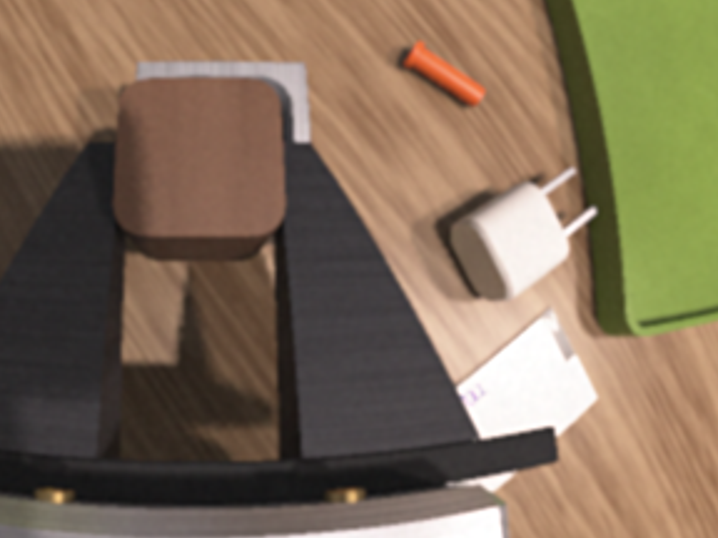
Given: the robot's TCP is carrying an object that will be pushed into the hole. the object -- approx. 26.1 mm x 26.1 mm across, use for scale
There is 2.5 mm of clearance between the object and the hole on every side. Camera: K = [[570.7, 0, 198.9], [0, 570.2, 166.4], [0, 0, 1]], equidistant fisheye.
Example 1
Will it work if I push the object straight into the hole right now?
Not yet. Shift the object 3.9 mm right and 13.3 mm away from the camera. Then slide it straight in.

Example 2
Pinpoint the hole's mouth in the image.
(222, 141)

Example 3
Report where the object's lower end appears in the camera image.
(199, 197)

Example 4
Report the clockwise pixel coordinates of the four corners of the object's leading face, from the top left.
(137, 136), (261, 136), (265, 261), (133, 261)

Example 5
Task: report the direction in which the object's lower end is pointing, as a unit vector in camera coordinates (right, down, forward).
[0.00, 0.30, 0.95]

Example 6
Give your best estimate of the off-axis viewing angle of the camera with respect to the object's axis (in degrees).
14 degrees

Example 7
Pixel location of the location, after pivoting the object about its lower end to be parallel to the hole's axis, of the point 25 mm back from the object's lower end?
(199, 163)

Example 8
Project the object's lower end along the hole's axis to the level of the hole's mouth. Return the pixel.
(199, 200)
